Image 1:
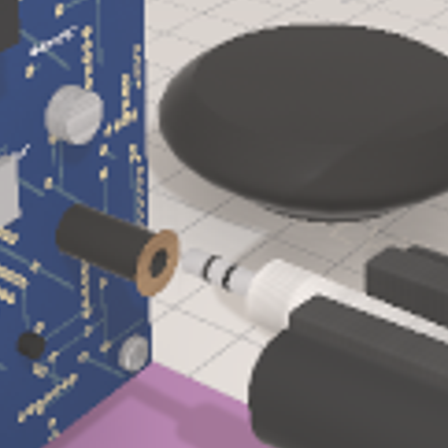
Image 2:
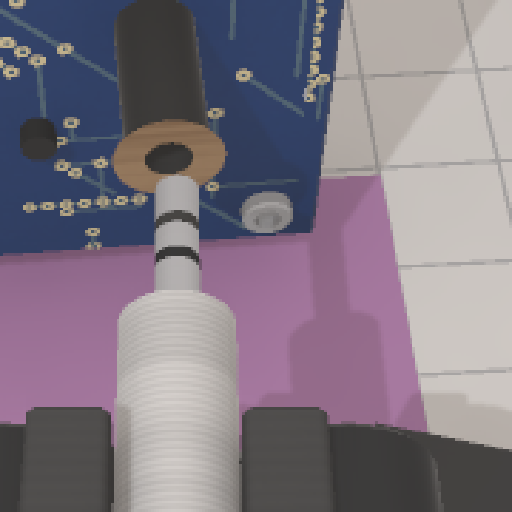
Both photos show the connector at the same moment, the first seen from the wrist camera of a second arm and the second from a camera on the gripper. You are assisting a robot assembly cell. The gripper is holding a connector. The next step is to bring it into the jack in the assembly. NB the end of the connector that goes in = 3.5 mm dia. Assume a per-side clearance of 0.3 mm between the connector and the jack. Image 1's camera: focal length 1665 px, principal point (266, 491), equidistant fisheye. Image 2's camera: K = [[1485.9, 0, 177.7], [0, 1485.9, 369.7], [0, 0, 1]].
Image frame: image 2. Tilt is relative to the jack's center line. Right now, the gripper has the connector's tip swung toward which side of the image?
Right
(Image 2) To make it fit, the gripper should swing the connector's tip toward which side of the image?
Left
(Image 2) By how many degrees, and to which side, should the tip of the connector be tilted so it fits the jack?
5° to the left
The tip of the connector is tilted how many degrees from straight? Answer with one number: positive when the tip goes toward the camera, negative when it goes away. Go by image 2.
-4°
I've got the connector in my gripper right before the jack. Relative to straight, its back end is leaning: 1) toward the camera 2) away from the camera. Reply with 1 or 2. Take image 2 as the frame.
1
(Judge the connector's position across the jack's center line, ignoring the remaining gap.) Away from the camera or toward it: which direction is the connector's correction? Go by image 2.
Away from the camera.
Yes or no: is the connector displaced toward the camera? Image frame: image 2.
Yes
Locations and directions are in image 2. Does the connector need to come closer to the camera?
No.
